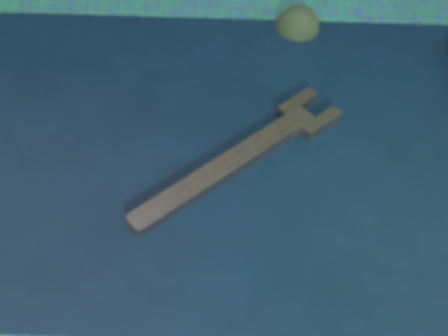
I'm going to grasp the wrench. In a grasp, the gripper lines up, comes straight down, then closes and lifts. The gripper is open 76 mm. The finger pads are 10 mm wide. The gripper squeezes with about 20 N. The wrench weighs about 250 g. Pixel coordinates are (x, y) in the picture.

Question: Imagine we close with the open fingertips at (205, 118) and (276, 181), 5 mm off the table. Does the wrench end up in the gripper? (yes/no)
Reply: yes
